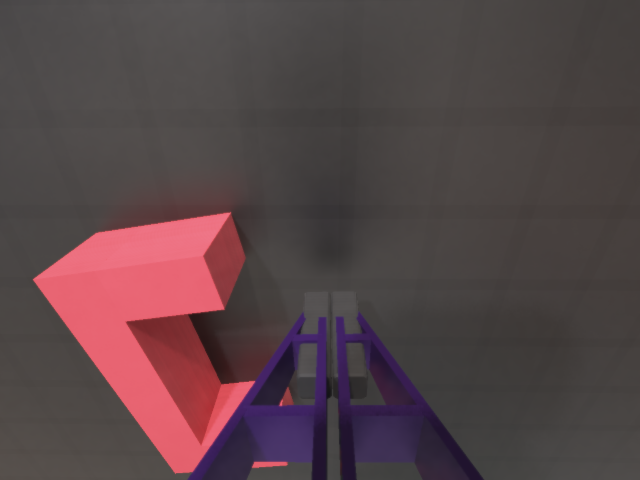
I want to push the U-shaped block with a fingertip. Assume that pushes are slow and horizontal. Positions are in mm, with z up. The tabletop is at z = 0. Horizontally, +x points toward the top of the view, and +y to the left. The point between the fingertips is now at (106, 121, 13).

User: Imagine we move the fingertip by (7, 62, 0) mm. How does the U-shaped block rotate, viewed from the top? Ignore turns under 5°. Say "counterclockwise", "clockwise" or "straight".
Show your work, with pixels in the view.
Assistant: The push goes from (330, 301) to (137, 281).
In the view, it goes mostly left.
The center of mass is at (184, 360).
The push's line passes above the center of mass.
Pushing left, above the center of mass, turns it counterclockwise.
Answer: counterclockwise
